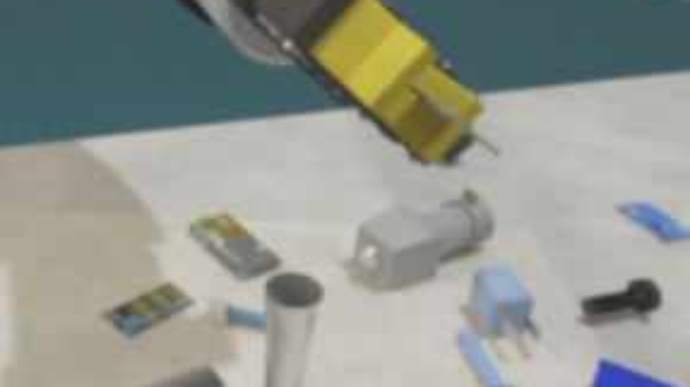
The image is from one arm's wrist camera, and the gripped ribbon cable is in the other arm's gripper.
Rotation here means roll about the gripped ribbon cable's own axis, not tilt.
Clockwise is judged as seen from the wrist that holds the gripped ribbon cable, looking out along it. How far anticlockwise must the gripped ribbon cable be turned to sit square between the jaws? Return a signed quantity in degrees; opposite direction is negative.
6

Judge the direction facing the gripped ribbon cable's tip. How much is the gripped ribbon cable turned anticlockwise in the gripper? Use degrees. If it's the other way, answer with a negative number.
6

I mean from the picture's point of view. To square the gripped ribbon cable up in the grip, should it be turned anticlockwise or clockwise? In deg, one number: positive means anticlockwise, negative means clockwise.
-6
